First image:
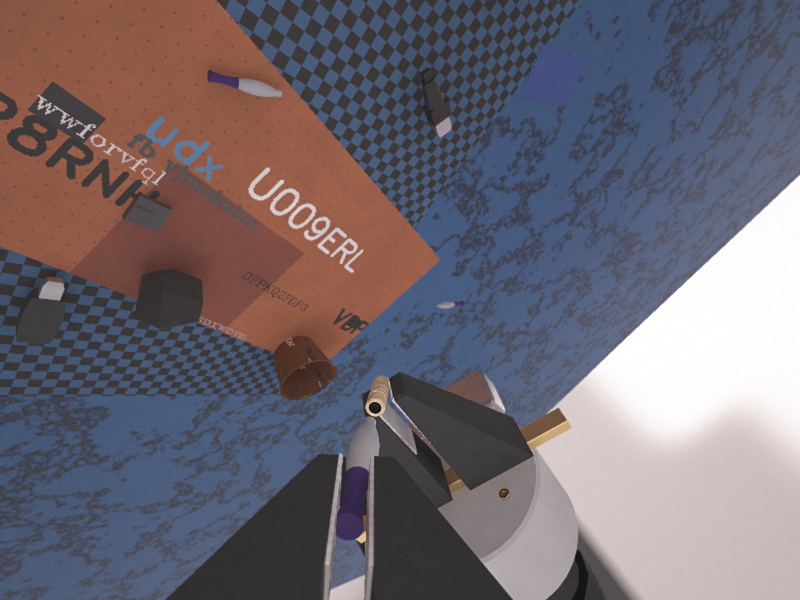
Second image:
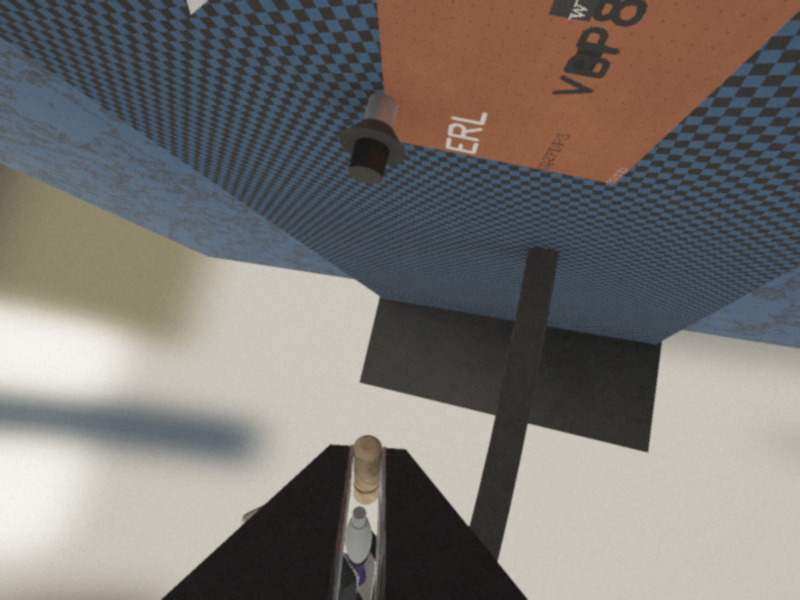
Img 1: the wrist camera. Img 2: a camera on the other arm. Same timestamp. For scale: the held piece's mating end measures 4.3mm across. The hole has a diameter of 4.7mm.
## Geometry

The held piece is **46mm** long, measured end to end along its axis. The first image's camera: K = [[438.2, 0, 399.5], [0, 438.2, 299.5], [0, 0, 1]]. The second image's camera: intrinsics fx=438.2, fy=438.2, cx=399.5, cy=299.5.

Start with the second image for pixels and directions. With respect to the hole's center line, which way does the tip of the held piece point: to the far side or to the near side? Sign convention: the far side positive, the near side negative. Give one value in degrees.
2
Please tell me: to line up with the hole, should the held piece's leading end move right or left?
right
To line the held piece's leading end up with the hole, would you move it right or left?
right
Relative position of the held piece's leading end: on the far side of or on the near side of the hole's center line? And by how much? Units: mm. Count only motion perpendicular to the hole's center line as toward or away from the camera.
3 mm to the far side
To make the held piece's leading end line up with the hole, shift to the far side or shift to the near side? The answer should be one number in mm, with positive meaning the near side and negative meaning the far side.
3
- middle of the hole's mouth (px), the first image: (375, 407)
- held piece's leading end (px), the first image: (369, 422)
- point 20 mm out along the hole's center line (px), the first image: (367, 435)
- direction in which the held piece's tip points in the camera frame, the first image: [0.03, -0.23, 0.97]
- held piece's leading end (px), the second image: (359, 512)
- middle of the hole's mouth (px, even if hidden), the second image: (366, 493)
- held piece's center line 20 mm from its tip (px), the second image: (358, 543)
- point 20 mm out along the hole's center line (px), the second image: (365, 525)
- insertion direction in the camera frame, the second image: [0.07, -0.78, -0.62]
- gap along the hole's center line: 17 mm
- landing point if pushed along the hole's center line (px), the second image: (359, 483)
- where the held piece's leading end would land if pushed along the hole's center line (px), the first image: (375, 399)
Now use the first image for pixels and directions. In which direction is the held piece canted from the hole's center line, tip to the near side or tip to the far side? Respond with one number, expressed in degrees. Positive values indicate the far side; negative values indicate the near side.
-1
